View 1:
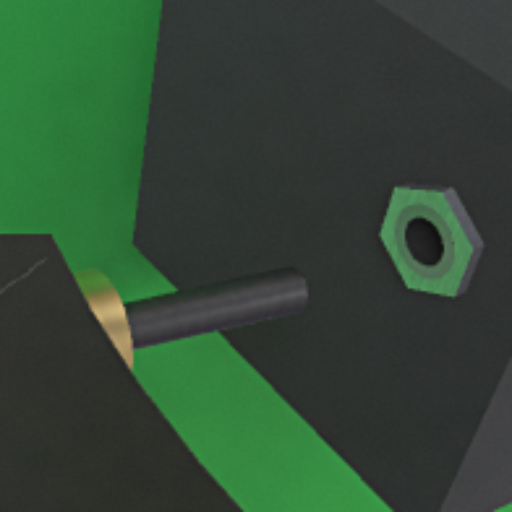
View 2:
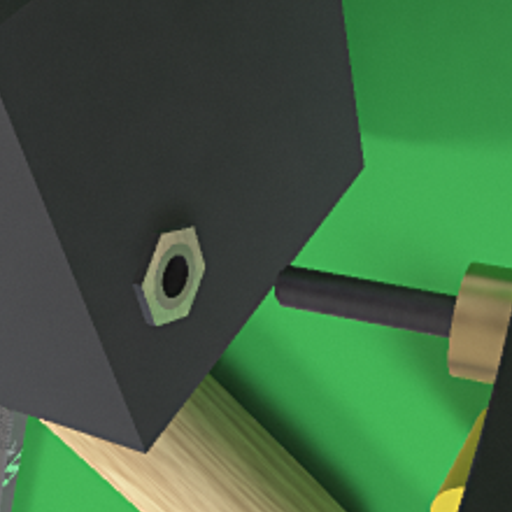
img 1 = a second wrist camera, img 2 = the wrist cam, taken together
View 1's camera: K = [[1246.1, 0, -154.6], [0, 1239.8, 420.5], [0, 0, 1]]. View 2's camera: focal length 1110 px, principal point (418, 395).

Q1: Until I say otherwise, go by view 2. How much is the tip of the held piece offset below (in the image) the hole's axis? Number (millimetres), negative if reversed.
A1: -1.8
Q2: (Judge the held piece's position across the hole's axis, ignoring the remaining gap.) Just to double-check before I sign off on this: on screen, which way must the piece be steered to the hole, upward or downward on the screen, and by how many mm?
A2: Downward, 1.8 mm
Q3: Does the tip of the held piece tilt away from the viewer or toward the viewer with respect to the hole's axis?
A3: toward
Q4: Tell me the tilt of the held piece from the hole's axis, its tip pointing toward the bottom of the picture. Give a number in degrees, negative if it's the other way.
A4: 4
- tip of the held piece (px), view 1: (300, 288)
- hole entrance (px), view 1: (424, 241)
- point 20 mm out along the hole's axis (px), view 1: (226, 321)
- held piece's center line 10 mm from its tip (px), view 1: (192, 312)
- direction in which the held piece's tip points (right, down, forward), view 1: [0.96, -0.22, 0.18]
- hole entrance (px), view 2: (175, 276)
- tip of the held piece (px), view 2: (280, 284)
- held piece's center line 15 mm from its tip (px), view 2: (431, 313)
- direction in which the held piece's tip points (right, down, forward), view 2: [-0.96, -0.20, 0.20]
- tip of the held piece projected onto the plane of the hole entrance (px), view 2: (179, 258)
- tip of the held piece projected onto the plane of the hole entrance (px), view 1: (409, 244)
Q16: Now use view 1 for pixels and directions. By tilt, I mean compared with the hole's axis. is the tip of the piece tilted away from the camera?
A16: no
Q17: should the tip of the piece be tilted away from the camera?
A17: yes
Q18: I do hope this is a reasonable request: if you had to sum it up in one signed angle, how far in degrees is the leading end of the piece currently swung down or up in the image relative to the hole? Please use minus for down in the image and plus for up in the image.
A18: -8°
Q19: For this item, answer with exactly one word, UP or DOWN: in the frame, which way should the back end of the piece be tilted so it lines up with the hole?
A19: DOWN
